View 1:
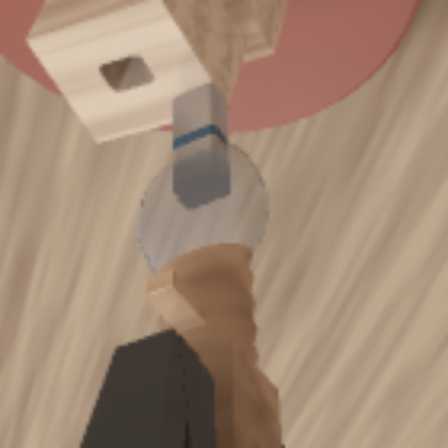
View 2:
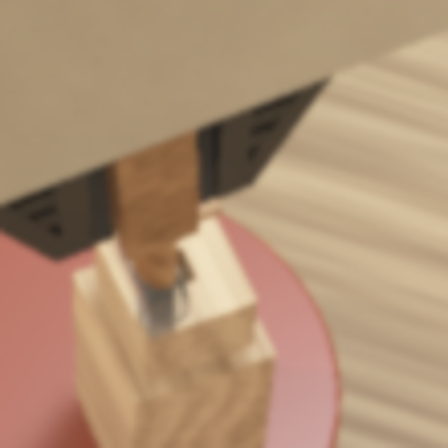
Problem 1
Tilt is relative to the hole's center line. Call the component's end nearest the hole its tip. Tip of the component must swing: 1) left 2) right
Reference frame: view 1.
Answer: 2
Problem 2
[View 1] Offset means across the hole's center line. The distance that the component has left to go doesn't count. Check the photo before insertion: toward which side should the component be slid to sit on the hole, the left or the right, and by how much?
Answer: The left, 7.1 mm
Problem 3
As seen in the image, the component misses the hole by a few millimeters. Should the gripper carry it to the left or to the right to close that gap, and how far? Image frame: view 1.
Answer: To the left, 7.1 mm
